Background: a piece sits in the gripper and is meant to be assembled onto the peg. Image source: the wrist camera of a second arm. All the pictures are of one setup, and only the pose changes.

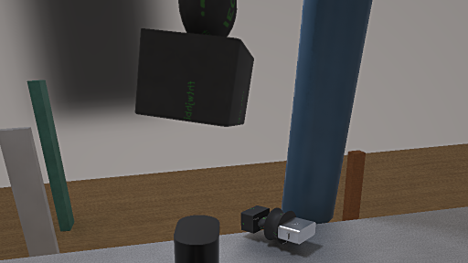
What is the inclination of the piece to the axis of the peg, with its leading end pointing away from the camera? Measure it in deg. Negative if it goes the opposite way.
-5.1

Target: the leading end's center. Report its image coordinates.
[195, 119]

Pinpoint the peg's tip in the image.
[197, 228]

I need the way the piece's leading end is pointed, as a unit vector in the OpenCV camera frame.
[-0.13, 0.94, 0.31]

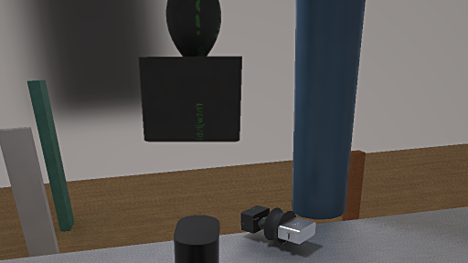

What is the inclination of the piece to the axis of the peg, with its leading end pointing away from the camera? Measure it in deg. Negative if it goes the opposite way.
0.0

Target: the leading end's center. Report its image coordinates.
[195, 131]

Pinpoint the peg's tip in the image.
[197, 228]

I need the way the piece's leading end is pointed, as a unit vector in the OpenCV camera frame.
[0.01, 0.92, 0.40]

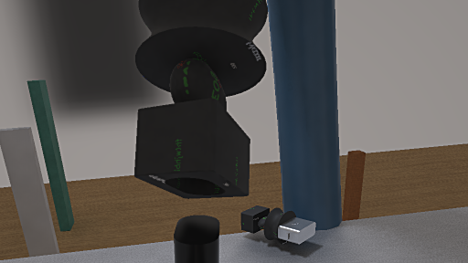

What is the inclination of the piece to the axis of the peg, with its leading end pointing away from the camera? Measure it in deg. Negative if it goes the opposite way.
-29.4

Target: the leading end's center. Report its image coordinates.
[196, 187]

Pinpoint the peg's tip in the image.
[197, 228]

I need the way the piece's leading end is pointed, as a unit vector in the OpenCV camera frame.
[-0.04, 0.99, -0.11]

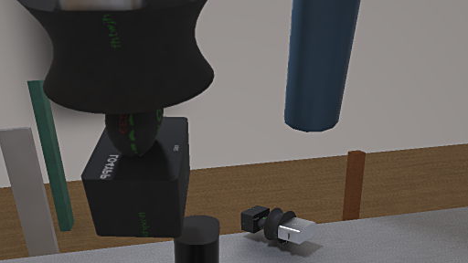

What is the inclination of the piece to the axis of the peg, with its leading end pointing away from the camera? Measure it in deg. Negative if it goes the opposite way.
18.6

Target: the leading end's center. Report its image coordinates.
[147, 200]

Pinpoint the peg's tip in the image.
[197, 228]

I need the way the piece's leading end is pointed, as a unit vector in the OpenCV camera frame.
[0.01, 0.74, 0.67]

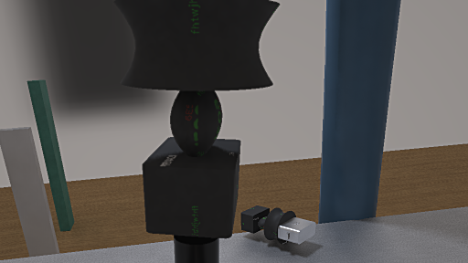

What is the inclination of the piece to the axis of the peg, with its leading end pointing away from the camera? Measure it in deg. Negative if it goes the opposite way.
2.6

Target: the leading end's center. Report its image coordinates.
[196, 212]

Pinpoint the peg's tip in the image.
[197, 228]

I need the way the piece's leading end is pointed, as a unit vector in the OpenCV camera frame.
[-0.01, 0.90, 0.44]

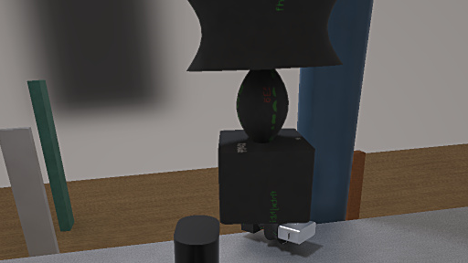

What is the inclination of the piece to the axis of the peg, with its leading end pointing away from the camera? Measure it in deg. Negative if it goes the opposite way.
0.4

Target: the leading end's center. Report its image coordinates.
[260, 202]

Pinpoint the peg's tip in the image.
[197, 228]

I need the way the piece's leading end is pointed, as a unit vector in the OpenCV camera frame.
[0.04, 0.92, 0.40]
